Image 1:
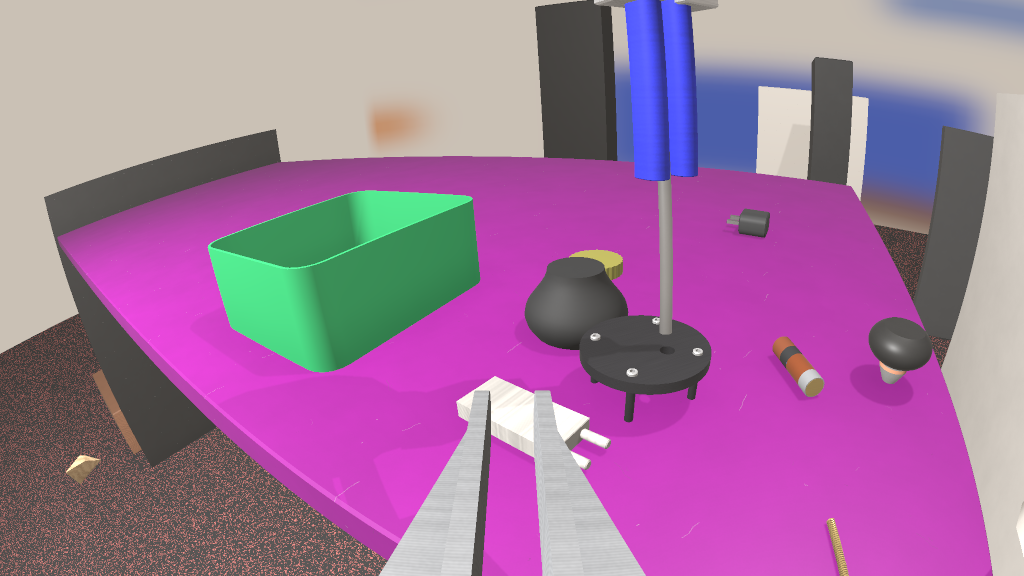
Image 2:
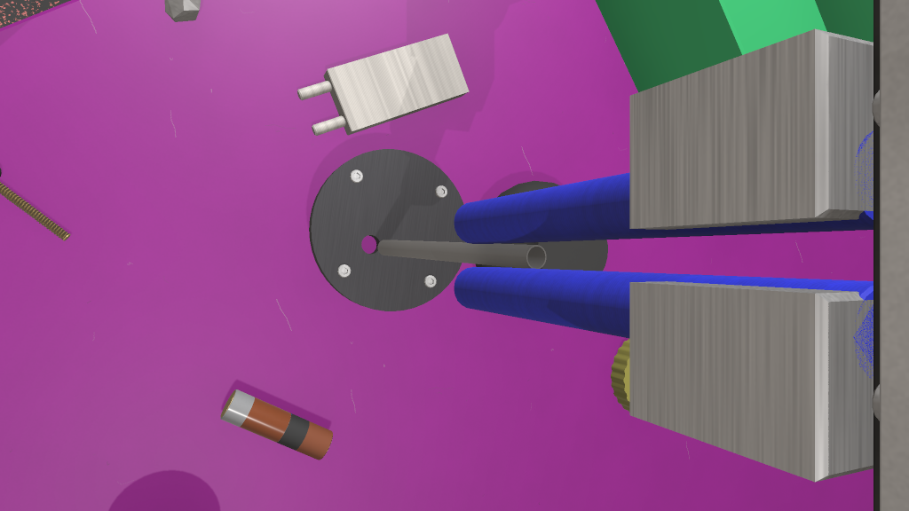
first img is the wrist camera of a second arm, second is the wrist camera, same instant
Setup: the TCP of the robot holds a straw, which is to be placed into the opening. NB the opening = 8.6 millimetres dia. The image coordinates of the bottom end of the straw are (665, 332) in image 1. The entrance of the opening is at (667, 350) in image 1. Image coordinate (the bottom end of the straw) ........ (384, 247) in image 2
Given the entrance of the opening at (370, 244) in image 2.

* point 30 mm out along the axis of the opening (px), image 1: (671, 300)
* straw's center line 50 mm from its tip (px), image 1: (666, 242)
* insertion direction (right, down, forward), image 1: [0.07, 0.91, 0.40]
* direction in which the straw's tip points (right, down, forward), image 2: [-0.48, -0.04, 0.87]
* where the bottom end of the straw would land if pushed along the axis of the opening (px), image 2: (379, 247)
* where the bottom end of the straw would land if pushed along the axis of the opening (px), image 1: (664, 346)

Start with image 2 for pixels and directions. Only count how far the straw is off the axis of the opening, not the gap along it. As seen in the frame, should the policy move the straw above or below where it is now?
Above

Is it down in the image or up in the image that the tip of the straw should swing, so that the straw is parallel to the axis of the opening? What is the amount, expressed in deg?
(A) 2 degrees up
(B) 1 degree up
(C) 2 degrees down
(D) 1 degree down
C

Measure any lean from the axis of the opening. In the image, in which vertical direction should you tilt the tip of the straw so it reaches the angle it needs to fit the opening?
Down

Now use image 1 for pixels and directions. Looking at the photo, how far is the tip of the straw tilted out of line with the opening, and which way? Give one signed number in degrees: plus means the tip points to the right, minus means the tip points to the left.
4°

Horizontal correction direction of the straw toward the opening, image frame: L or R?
R

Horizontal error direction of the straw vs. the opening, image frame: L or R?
L
